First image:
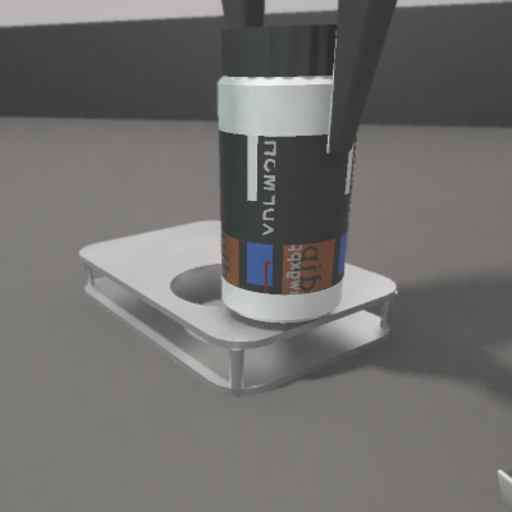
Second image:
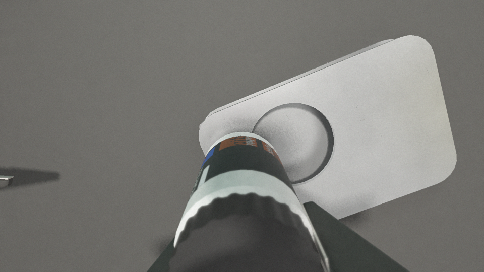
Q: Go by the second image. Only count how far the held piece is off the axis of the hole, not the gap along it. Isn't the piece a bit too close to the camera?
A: No
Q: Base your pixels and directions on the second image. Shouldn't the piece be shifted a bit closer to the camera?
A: Yes
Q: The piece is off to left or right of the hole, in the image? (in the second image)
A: Left
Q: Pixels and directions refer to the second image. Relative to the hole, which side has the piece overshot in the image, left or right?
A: Left
